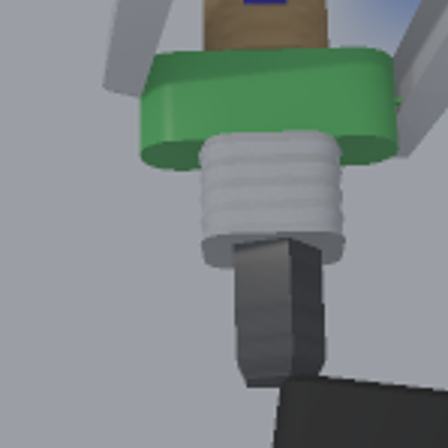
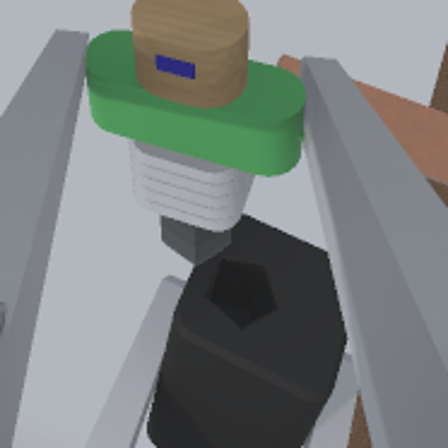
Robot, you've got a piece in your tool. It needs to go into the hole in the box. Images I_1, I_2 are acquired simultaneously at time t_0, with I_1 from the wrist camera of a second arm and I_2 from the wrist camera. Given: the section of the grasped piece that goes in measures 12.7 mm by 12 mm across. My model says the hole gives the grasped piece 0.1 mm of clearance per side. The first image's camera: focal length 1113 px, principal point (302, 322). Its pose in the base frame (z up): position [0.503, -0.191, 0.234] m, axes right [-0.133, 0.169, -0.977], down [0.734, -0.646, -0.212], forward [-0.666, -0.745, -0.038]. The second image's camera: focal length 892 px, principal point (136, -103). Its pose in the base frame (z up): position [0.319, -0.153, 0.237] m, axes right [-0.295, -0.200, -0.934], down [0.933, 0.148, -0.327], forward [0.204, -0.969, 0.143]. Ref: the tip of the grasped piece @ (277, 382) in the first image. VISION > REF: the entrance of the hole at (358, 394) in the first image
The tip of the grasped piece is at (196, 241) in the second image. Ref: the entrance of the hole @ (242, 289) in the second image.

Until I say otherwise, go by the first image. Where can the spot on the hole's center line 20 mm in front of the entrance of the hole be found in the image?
(375, 246)
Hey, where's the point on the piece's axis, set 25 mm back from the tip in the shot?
(271, 205)
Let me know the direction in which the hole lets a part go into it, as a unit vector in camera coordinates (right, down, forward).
[-0.12, 0.97, -0.20]
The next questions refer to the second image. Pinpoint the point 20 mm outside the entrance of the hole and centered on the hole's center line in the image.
(261, 232)
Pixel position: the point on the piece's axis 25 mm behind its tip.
(193, 156)
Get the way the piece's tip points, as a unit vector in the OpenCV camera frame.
[0.06, 0.81, 0.58]
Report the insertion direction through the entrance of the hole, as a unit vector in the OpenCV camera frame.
[-0.08, 0.76, 0.65]
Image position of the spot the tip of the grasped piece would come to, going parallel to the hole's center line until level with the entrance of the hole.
(195, 243)
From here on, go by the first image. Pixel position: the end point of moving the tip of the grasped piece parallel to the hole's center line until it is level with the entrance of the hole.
(277, 389)
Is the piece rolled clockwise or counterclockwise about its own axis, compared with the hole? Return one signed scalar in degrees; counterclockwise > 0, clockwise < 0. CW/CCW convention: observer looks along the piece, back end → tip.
3
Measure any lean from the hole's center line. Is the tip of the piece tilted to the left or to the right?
The tip is tilted to the right.
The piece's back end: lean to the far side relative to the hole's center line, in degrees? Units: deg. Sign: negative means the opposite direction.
1
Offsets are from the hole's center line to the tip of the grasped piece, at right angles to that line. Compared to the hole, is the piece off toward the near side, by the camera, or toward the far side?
Toward the far side, 4.5 mm.
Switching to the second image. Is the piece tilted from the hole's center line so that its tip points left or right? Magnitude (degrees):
9 degrees right
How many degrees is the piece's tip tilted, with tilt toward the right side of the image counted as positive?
9°
